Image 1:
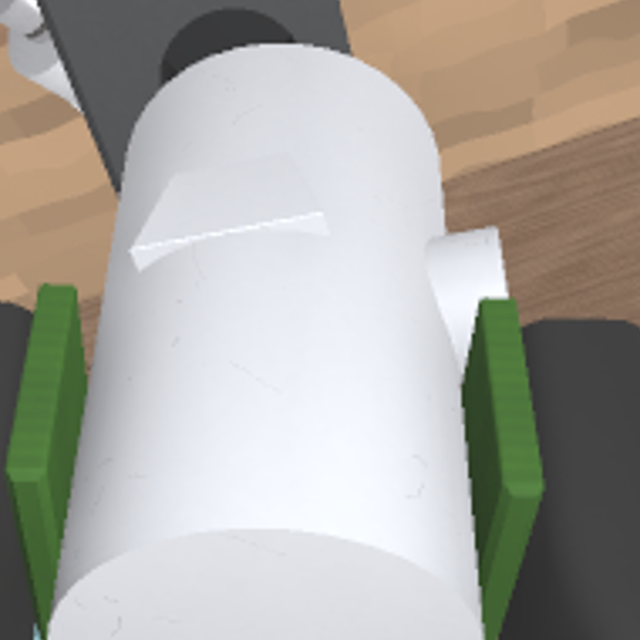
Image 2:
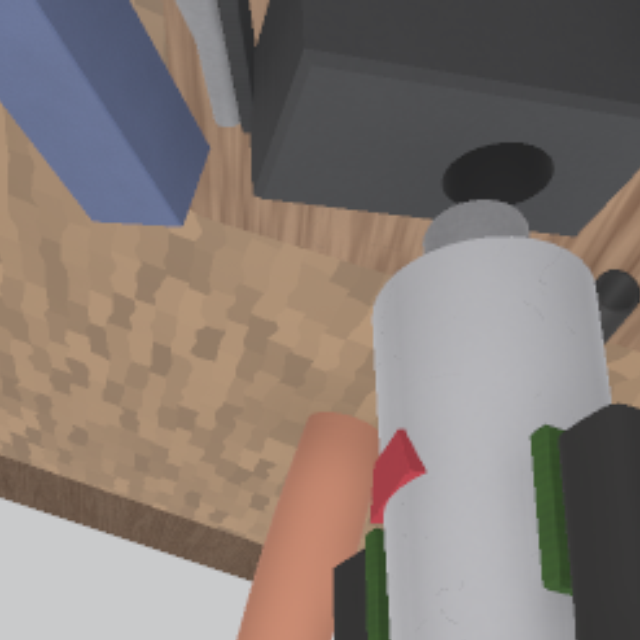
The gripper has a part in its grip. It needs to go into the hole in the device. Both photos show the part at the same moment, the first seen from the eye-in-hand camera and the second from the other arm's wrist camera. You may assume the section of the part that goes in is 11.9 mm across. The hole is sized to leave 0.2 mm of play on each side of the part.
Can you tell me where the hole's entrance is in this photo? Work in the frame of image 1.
(232,78)
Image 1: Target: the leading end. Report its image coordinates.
(285,109)
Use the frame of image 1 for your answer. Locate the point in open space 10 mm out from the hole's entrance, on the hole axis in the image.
(242,139)
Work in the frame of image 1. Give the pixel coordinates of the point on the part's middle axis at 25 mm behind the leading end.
(277,317)
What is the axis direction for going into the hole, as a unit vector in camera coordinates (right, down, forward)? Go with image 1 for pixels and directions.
[-0.10, -0.70, 0.71]
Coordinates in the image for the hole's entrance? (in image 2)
(497,177)
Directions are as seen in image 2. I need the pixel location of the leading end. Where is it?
(475,235)
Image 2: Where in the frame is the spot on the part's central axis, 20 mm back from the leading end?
(490,391)
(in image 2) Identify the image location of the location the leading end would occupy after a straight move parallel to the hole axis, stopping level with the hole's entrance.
(472,195)
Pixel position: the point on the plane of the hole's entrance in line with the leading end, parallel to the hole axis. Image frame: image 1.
(278,80)
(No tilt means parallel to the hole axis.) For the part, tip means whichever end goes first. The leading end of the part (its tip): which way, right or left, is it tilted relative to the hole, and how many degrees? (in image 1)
Right, 8°
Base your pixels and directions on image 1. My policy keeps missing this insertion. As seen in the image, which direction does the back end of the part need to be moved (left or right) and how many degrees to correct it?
Right, 8 degrees
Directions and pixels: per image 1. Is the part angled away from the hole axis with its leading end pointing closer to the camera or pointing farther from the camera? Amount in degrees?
4° closer
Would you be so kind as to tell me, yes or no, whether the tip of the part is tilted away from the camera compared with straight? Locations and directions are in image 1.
No
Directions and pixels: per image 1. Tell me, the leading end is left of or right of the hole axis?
right
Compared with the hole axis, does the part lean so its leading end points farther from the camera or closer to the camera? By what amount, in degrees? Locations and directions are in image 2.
9° farther
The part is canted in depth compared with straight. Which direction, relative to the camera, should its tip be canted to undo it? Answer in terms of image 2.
Toward the camera
